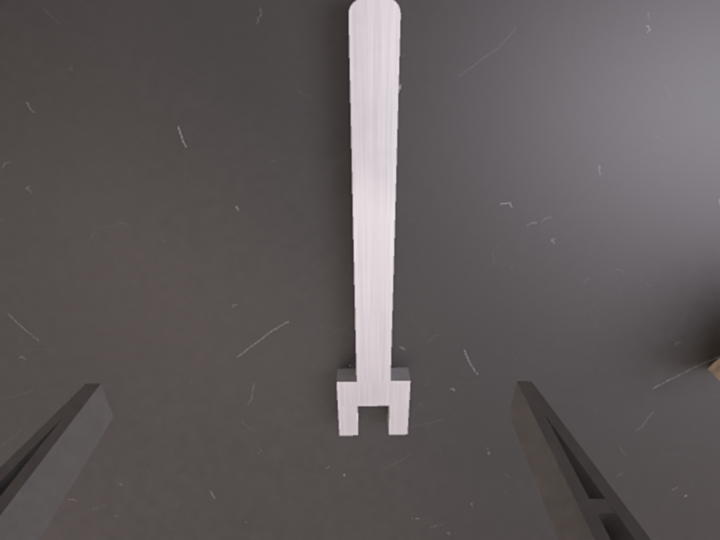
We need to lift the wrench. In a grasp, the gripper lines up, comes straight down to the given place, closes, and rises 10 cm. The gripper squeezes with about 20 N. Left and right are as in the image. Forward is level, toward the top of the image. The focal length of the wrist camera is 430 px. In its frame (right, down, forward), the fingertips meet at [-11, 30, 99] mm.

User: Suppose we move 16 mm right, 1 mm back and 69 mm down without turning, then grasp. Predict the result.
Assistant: It's held firmly, and lifts cleanly.
